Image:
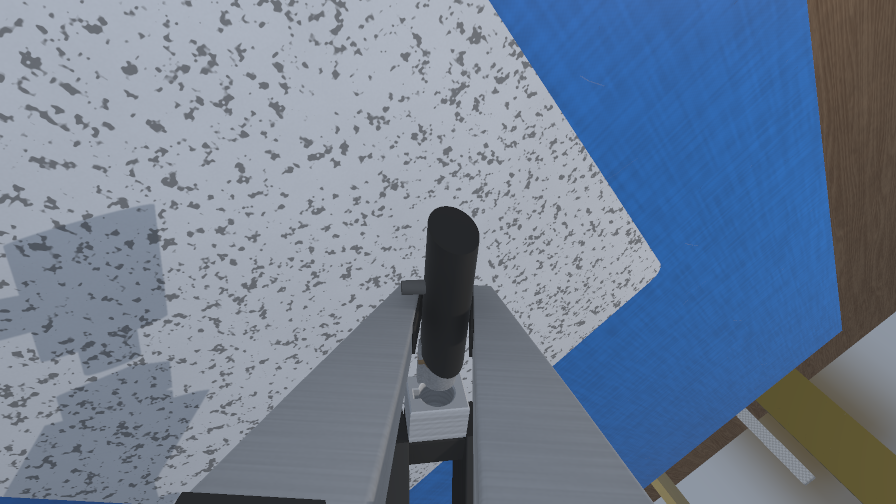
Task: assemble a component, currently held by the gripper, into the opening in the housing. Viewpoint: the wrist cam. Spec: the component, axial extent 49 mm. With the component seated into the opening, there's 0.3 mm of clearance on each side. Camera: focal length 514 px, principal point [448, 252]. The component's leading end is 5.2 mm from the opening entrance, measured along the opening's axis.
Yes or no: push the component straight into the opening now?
Yes. It's lined up and straight, so guide it straight in.
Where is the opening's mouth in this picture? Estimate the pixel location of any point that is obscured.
[436, 391]
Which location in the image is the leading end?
[438, 378]
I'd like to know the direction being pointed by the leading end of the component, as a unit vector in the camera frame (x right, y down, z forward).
[-0.08, 0.83, 0.55]
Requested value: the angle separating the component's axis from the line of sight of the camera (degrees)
42
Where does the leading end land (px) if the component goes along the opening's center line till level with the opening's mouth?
[437, 391]
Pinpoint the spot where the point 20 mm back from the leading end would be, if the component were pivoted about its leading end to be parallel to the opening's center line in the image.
[443, 323]
